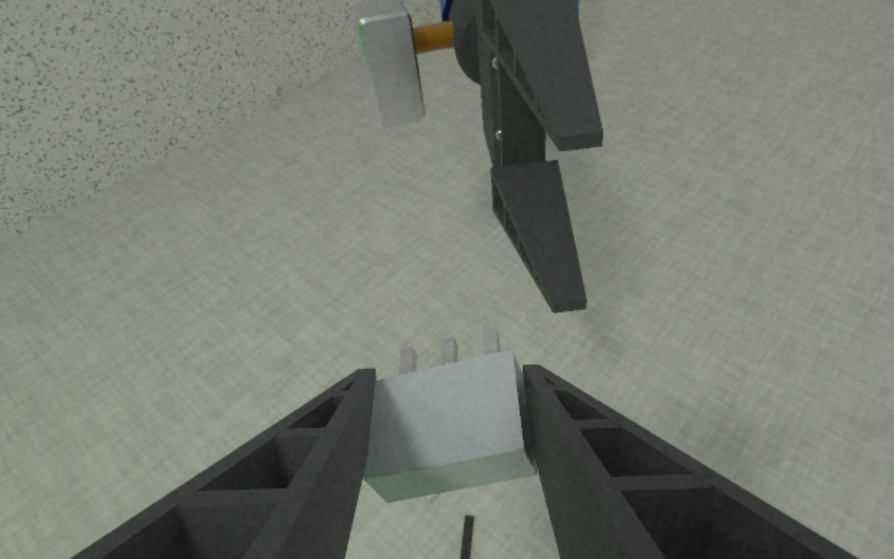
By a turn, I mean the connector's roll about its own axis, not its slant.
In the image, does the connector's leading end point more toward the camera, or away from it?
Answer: Away
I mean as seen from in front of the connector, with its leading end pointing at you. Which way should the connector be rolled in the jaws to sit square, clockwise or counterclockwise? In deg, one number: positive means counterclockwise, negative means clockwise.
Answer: 19
